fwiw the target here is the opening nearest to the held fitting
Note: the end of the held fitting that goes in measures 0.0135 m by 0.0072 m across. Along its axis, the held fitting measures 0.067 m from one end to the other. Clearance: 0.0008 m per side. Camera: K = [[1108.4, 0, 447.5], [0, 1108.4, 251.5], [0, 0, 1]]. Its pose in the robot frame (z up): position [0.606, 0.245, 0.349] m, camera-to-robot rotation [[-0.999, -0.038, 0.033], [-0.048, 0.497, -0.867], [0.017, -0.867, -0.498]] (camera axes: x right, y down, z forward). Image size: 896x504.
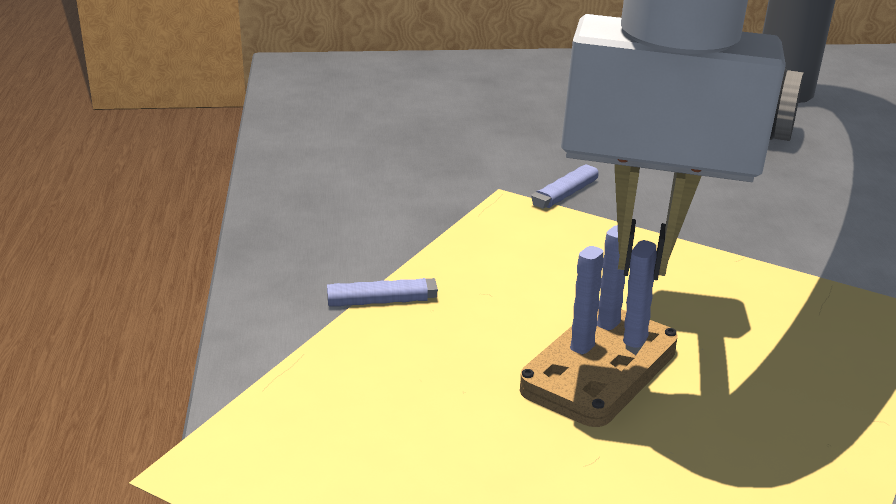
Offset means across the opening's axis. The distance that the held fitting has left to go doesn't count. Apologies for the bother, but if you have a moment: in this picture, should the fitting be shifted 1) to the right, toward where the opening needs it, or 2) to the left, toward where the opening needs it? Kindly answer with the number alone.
2

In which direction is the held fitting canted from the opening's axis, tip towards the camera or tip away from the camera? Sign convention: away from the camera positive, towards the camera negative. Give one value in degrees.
9

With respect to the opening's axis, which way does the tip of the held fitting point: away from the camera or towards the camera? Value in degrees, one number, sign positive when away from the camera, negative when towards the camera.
9

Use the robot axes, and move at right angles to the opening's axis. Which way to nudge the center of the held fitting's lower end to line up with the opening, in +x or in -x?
+x

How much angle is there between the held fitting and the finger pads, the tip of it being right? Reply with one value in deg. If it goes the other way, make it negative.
3

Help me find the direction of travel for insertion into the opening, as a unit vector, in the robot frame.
[0.00, 0.00, -1.00]

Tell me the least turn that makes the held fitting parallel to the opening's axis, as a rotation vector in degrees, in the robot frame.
[9, -3, 0]

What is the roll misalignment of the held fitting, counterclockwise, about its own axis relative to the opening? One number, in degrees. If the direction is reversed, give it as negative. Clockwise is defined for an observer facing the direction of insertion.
4

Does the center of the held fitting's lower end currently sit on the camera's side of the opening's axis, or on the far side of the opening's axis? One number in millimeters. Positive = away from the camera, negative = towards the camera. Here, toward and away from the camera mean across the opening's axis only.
-6.1

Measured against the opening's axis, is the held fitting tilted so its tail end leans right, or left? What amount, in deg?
1° left

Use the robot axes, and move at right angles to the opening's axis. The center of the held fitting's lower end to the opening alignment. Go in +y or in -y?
-y
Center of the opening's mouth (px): (621, 361)
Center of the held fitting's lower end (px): (634, 346)
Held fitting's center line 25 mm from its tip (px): (638, 311)
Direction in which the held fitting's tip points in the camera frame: [0.04, 0.78, 0.62]
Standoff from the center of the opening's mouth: 15.1 mm
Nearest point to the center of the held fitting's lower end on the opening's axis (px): (623, 338)
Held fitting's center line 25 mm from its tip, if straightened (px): (639, 306)
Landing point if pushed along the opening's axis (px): (632, 369)
